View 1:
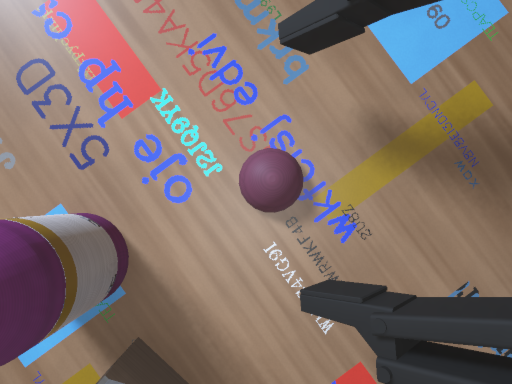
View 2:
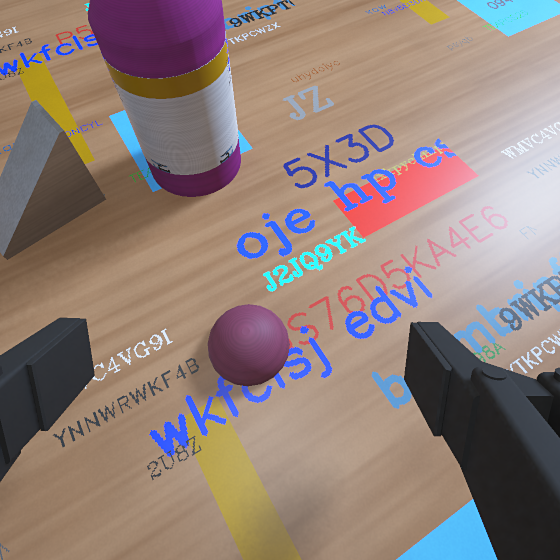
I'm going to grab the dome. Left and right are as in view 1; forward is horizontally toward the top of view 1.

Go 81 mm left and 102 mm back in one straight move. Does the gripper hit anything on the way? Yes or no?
Yes
